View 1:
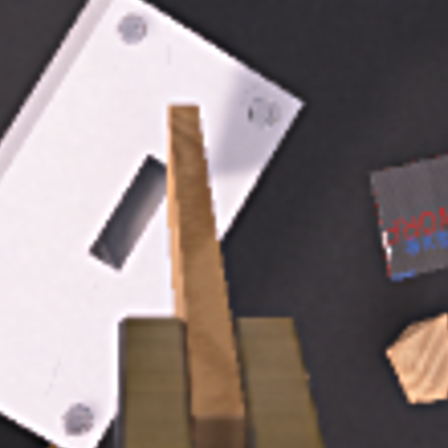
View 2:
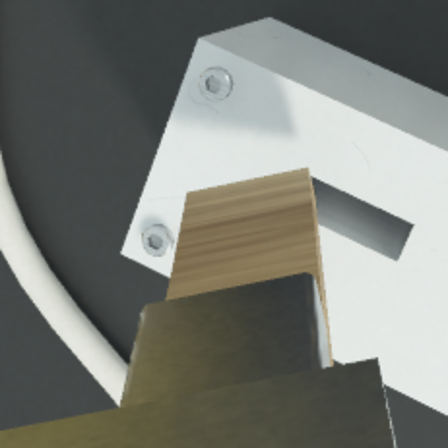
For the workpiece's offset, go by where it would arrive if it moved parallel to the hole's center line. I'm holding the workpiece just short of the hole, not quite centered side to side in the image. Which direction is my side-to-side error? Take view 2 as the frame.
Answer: Leftward.
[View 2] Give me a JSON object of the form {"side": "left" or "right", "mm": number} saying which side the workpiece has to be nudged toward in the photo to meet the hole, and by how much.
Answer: {"side": "right", "mm": 12.7}
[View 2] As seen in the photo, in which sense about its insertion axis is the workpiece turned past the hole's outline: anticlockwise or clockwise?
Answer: anticlockwise
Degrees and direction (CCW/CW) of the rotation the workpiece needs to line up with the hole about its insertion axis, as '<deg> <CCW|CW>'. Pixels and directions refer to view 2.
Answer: 33 CW
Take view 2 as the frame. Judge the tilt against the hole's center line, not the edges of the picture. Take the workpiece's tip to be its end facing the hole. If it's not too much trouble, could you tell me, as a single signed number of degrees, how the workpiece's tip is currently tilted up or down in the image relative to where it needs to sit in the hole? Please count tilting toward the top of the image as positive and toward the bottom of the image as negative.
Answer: +5°
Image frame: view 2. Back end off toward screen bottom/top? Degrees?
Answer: Toward screen bottom, 5°
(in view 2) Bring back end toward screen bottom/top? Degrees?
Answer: Toward screen top, 5°
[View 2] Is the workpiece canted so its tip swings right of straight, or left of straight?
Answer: Left
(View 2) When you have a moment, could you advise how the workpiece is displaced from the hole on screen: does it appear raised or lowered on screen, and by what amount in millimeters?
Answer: Raised, 4.7 mm
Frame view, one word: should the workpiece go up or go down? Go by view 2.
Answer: down
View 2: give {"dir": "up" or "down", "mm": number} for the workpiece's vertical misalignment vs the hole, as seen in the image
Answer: {"dir": "up", "mm": 4.7}
